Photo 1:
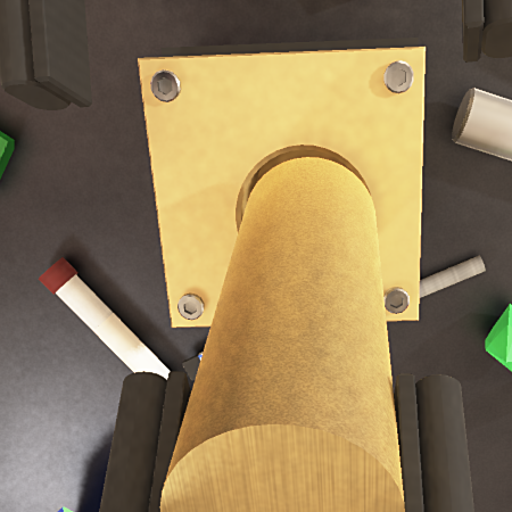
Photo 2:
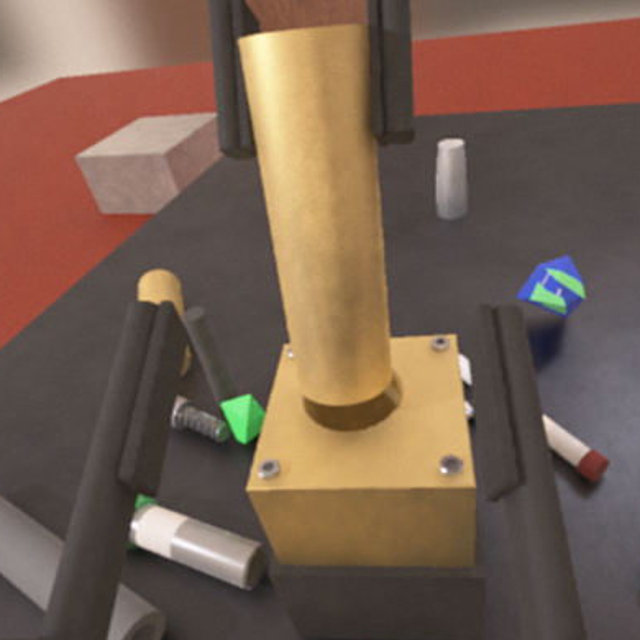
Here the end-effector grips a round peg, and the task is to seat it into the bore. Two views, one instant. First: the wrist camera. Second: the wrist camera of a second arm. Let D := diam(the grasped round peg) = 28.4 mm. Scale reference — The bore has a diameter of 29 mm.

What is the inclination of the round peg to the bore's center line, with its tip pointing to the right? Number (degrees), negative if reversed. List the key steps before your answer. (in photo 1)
Tip at [310, 223]
50 mm back along its center line: [299, 343]
If it were straight, that would be at [303, 284]
The difference has a component of 5.3 px to the left
At about 6.35 px/mm, that's 5.3 / 6.35 = 0.8 mm
Its tail end leans asin(0.8 / 50) = 1° that way, so its tip points to the right
Answer: 1
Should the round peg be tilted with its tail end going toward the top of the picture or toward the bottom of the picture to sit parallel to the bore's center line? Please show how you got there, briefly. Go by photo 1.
Tip at [310, 223]
50 mm back along its center line: [299, 343]
If it were straight, that would be at [303, 284]
The difference has a component of 60.0 px toward the bottom of the picture
At about 6.11 px/mm, that's 60.0 / 6.11 = 9.8 mm
Its tail end leans asin(9.8 / 50) = 11° that way, so its tip points toward the top of the picture
Answer: Up
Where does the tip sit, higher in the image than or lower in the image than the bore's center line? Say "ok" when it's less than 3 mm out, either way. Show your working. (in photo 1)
Tip at [310, 223], bore at [304, 218]
Gap along the axis ≈ 6.9 mm
Pushed straight in, it lands at [311, 217]
Its miss has a component of 0.4 px toward the top of the picture
Scale that way ≈ 4.52 px/mm
Offset = 0.4 / 4.52 = 0.1 mm
Answer: ok
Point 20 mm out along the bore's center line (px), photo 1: [301, 236]
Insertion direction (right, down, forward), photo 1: [0.01, -0.42, 0.91]
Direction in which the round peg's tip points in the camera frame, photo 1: [0.03, -0.59, 0.81]
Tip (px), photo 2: [344, 376]
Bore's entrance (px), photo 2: [352, 392]
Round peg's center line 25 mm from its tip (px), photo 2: [335, 301]
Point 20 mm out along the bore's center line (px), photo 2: [343, 343]
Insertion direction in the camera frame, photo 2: [0.14, 0.77, 0.62]
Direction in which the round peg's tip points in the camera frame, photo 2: [0.10, 0.88, 0.46]
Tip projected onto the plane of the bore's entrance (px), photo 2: [348, 392]
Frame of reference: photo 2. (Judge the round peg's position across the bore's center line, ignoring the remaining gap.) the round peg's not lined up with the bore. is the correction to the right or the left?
to the right
